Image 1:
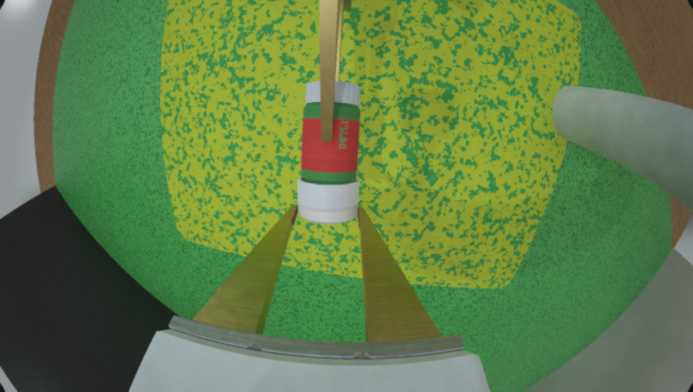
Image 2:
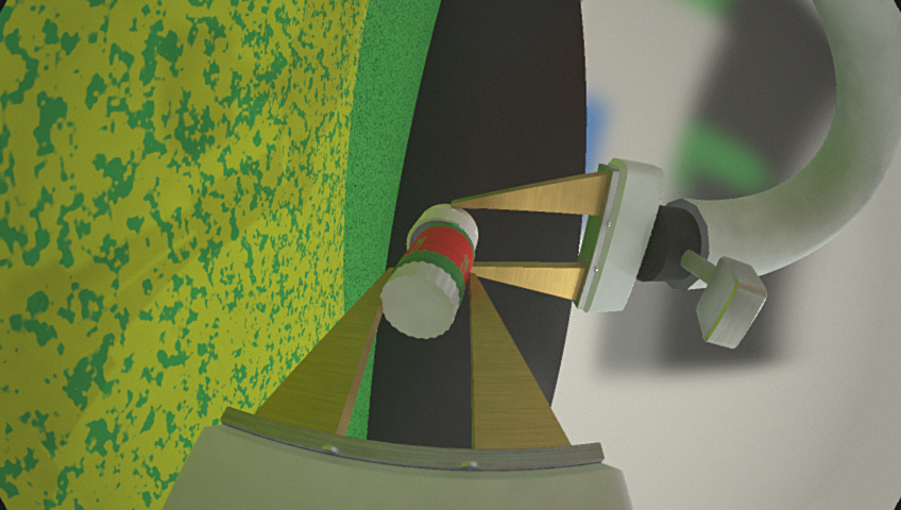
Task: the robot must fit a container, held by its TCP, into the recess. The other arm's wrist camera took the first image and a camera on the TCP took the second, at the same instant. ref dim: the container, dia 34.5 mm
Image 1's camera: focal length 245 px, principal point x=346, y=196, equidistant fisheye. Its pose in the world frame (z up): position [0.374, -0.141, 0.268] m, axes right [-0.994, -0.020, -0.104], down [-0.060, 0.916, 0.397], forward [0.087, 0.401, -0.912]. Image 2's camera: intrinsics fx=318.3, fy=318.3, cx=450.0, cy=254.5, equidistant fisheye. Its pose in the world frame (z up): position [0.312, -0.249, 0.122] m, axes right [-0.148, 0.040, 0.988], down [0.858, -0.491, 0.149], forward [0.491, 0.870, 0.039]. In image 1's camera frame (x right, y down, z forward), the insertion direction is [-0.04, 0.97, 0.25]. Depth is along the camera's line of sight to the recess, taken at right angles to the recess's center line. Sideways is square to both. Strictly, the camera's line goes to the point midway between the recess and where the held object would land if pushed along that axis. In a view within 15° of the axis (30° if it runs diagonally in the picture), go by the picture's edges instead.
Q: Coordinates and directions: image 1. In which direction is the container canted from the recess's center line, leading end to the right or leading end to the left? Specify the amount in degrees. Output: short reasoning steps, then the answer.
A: Leading end at x=328, y=179
20 mm back along its center line: x=330, y=146
If it were straight, that would be at x=329, y=146
The difference has a component of 0.7 px to the right
At about 1.64 px/mm, that's 0.7 / 1.64 = 0.4 mm
Its rear end leans asin(0.4 / 20) = 1° that way, so its leading end points to the left
Answer: Left, 1°
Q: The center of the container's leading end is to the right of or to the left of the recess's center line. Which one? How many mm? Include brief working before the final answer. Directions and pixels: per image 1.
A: Leading end at x=328, y=179, recess at x=328, y=178
Gap along the axis ≈ 0.5 mm
Pushed straight in, it lands at x=328, y=179
Its miss has a component of 0.1 px to the left
Scale that way ≈ 1.58 px/mm
Offset = 0.1 / 1.58 = 0.1 mm
Answer: Left, 0.1 mm
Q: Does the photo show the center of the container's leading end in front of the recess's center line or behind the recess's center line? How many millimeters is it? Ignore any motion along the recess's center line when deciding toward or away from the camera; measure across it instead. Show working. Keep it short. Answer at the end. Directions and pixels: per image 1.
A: Image 1: leading end at x=328, y=179, recess at x=328, y=178
Image 2: leading end at x=445, y=250, recess at x=439, y=249
Let g be the gap along the axis, d the offset away from image 1's camera, and s the offset to the right in image 1
s ≈ -0.1 mm
In image 1 it looks -0.2 mm out along the axis: 0.98 g + 0.18 d = -0.2
In image 2 it looks 3.5 mm across the axis (right is positive): -0.9 d - 0.43 s = 3.5
Solving: g = 0.5 mm, d = -3.8 mm
Answer: In front, 3.8 mm
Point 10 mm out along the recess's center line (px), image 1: x=329, y=163
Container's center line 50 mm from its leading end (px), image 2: x=420, y=299
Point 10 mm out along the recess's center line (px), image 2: x=434, y=257
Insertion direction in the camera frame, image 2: [0.20, -0.46, 0.87]
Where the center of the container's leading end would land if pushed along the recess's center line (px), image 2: x=445, y=249
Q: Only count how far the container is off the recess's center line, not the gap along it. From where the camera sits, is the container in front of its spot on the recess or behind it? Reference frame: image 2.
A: in front
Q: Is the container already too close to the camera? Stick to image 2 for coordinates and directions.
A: Yes
